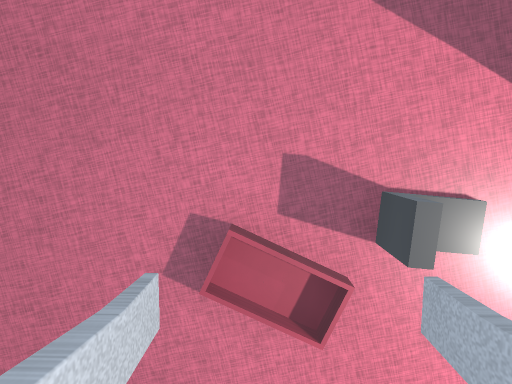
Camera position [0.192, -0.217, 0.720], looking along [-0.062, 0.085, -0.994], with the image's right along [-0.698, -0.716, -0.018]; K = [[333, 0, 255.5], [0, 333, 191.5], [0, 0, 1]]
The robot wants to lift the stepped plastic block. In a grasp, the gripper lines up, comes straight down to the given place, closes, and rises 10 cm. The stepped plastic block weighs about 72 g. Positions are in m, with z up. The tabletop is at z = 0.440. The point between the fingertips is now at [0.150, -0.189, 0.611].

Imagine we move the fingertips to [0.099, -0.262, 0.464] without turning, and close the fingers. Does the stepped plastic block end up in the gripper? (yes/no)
yes

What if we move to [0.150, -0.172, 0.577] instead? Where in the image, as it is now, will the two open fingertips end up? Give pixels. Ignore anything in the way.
[155, 294] and [356, 297]

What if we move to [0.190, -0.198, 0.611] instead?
[91, 198] and [361, 201]

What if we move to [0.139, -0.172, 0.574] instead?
[173, 307] and [370, 310]

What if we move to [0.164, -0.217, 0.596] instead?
[194, 209] and [434, 211]

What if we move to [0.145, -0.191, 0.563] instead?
[199, 262] and [385, 264]

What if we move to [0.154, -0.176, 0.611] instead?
[123, 317] and [384, 321]

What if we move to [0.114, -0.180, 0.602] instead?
[217, 370] and [456, 374]
